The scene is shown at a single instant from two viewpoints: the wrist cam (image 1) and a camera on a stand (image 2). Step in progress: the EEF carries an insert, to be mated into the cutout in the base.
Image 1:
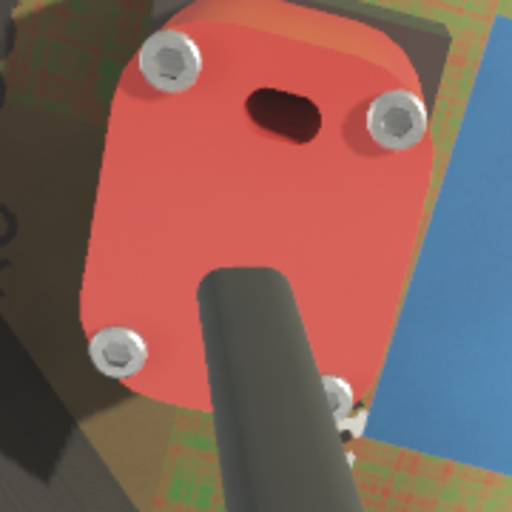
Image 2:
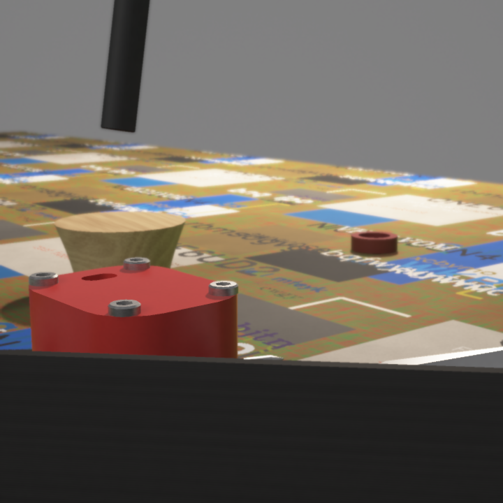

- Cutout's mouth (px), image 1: (282, 116)
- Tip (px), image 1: (244, 293)
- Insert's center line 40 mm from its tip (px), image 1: (293, 509)
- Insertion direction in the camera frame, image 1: [-0.03, -0.43, 0.90]
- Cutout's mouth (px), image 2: (99, 276)
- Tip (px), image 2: (118, 130)
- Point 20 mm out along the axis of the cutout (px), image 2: (96, 193)
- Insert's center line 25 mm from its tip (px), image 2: (130, 16)
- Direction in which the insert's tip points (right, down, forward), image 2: [-0.12, 0.99, 0.09]
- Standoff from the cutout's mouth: 34.8 mm
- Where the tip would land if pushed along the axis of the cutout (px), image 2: (123, 283)
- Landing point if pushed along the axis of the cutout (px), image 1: (269, 199)
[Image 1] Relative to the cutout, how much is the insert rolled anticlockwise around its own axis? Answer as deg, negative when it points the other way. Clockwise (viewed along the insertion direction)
12
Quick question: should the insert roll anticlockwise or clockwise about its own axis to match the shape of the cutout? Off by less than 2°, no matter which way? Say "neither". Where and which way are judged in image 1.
Clockwise
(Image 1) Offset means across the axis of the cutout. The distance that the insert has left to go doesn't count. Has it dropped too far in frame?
Yes
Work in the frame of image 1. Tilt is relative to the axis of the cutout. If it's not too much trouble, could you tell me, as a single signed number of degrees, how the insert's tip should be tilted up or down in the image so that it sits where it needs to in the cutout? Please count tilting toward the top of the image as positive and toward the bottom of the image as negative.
-3°
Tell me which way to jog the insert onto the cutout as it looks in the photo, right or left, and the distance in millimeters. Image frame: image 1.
Right, 1.9 millimeters
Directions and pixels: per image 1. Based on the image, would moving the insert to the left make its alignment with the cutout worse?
Yes
